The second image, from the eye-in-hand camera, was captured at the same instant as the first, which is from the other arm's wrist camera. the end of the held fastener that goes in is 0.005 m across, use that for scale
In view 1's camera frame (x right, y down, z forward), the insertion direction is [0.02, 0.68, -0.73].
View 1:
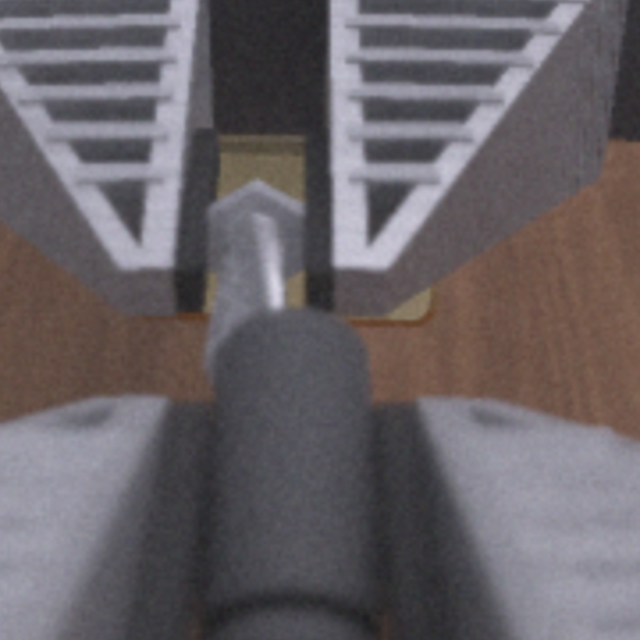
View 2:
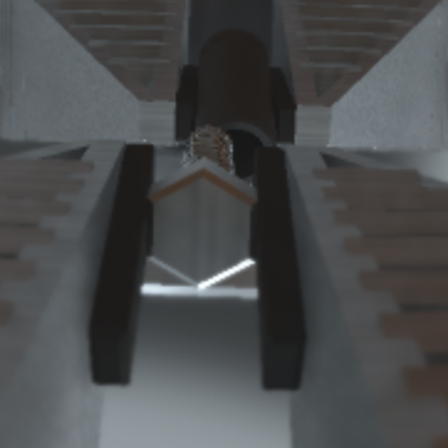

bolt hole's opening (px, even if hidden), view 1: (292, 361)
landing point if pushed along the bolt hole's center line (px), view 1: (244, 378)
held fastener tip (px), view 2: (209, 148)
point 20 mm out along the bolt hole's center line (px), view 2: (237, 278)
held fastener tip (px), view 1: (244, 366)
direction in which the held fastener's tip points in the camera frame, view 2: [0.02, -0.13, 0.99]
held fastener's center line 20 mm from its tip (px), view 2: (204, 194)
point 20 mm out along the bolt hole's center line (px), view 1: (295, 168)
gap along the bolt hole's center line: 1.0 mm
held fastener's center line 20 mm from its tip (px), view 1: (253, 267)
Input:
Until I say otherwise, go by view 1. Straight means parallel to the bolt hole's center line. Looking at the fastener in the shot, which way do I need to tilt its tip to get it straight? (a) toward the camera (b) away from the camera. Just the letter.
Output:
b
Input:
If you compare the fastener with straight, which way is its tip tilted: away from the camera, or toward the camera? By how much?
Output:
Toward the camera, 22 degrees
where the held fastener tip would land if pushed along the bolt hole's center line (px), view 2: (209, 143)
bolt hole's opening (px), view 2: (235, 154)
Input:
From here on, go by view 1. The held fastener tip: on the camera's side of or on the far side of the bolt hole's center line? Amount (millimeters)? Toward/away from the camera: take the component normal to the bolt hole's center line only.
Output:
1.5 mm to the far side
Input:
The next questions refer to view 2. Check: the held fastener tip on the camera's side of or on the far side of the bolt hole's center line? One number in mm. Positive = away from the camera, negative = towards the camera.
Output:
-1.5
